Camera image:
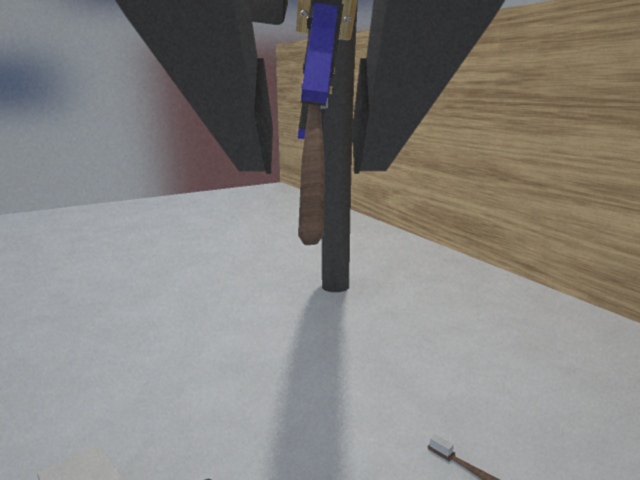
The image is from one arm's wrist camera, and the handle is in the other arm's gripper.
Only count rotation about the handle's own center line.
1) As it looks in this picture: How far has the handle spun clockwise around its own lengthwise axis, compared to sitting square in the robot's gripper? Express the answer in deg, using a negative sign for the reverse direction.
-17
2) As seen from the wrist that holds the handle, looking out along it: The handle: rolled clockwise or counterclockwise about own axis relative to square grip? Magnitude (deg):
17° clockwise
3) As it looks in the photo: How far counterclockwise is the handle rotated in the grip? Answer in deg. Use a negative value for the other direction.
17
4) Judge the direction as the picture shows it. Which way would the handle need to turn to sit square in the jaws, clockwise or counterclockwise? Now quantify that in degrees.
17° clockwise
